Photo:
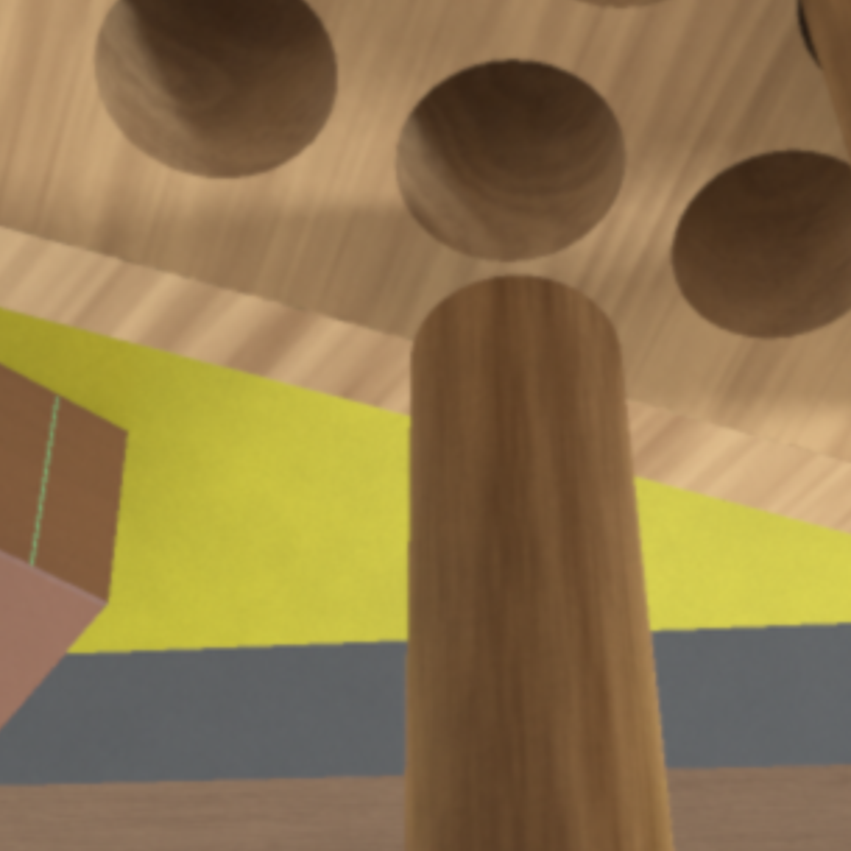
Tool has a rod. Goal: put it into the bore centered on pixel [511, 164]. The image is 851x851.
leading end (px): [516, 364]
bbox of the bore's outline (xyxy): [395, 59, 626, 261]
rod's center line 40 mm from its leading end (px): [533, 737]
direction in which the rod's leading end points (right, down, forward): [-0.04, -0.69, 0.72]
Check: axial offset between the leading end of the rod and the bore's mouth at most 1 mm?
no
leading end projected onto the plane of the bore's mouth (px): [509, 289]
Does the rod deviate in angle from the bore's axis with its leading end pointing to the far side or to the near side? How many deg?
0 deg
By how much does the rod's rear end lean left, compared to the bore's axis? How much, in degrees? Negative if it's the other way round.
2
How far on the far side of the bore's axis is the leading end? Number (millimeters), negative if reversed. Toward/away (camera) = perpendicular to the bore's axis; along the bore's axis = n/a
11
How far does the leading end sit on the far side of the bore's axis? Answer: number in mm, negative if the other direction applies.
11
